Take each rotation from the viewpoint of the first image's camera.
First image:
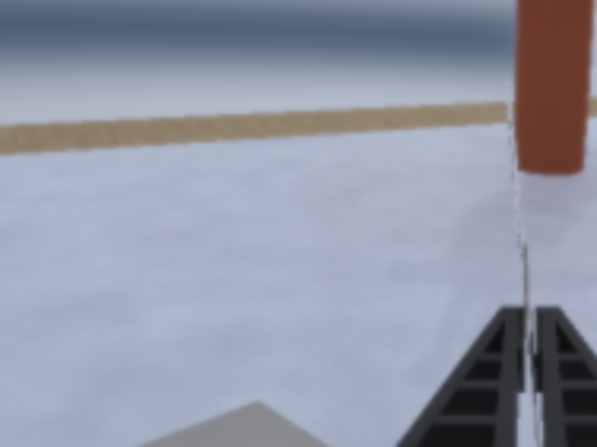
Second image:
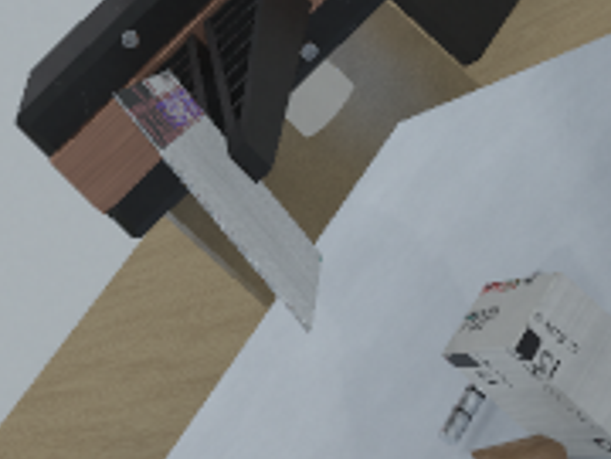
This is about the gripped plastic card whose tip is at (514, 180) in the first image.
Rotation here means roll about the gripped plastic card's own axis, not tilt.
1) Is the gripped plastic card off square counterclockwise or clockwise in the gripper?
counterclockwise

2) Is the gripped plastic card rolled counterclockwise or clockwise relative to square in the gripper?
counterclockwise
